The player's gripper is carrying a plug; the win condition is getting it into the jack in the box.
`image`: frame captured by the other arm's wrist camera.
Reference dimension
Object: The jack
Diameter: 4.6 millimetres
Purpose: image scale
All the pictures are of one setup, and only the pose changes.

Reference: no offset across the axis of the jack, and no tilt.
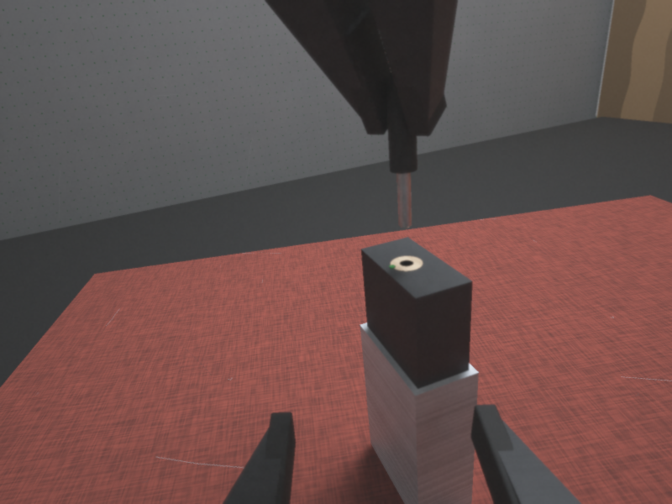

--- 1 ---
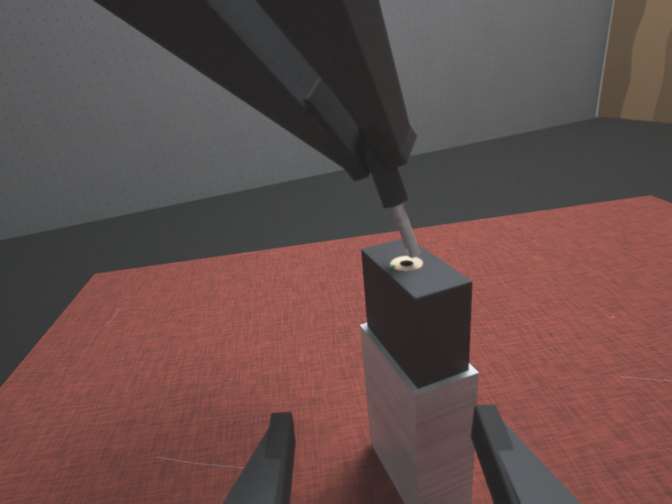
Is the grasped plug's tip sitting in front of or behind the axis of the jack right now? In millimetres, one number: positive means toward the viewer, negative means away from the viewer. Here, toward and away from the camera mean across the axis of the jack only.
2

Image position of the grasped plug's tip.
[415, 256]

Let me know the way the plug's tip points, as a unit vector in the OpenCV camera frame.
[0.36, 0.91, 0.19]

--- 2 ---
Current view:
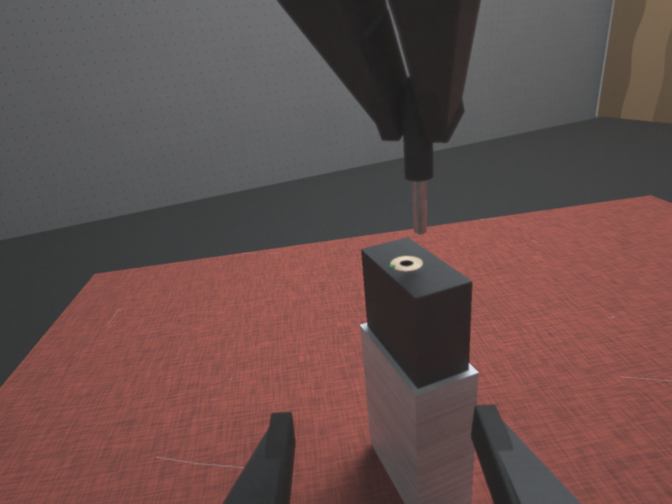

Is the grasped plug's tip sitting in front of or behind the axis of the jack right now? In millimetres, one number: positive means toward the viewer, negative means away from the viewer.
2

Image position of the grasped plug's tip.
[420, 232]

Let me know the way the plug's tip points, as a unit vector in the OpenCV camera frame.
[0.11, 0.88, 0.47]

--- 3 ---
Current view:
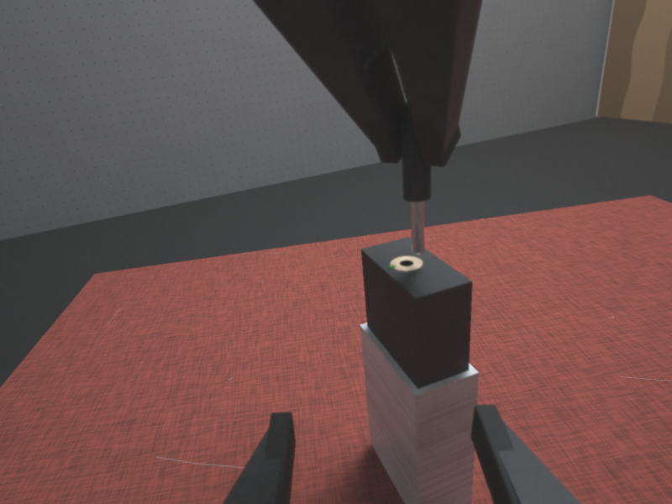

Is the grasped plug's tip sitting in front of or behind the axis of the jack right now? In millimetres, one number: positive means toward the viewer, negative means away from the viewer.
3

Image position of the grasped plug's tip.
[418, 252]

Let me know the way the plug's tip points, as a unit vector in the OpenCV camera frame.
[0.10, 0.90, 0.42]

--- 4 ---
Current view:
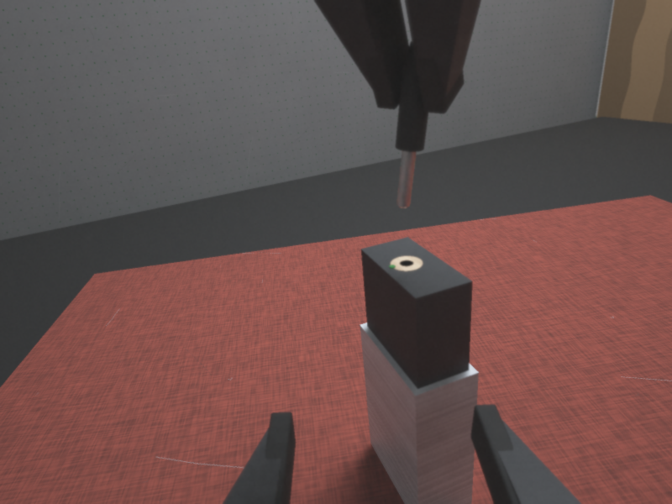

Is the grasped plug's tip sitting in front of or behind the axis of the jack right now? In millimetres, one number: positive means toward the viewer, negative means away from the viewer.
1

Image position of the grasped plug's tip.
[403, 206]

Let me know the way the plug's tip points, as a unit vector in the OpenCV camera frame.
[-0.02, 0.87, 0.50]

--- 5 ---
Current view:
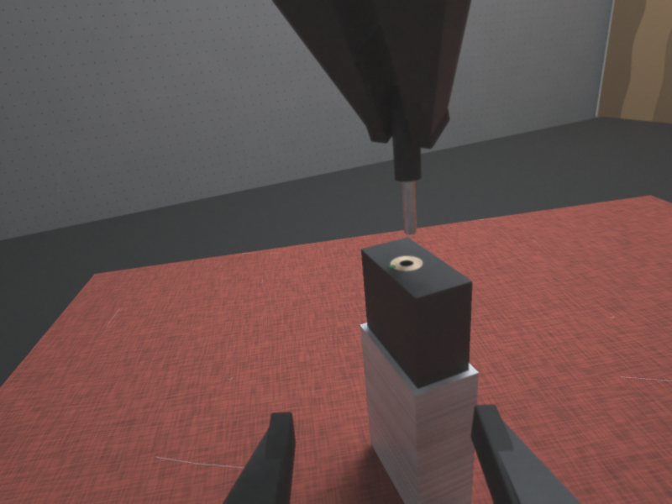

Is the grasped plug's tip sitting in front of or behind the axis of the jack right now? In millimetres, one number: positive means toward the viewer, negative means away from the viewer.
-3

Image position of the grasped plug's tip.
[410, 233]

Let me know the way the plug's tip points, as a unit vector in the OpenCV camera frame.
[0.11, 0.92, 0.38]

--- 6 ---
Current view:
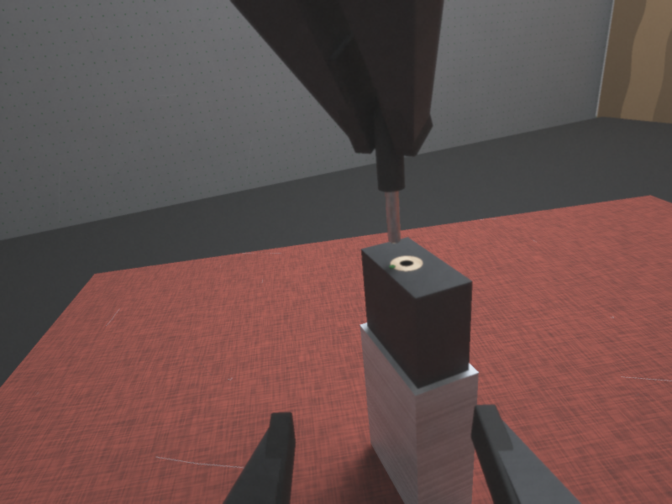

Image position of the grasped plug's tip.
[394, 241]

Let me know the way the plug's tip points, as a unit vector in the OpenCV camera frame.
[0.11, 0.89, 0.44]

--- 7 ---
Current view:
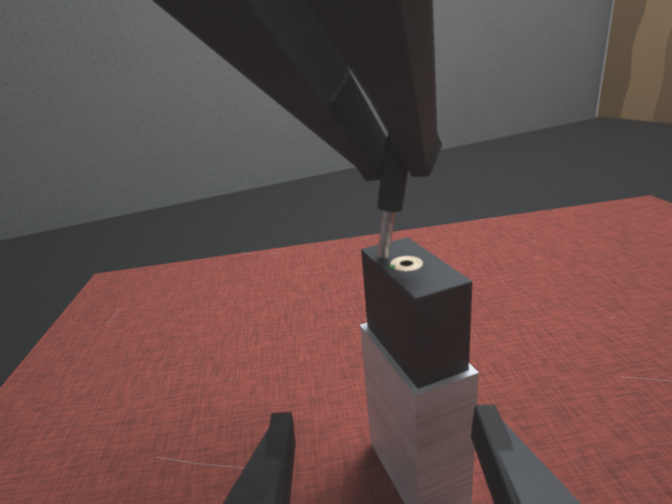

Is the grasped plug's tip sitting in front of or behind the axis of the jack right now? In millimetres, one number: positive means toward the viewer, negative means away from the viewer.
-5

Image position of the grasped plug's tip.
[382, 256]

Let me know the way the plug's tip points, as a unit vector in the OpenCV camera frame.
[-0.07, 0.88, 0.48]
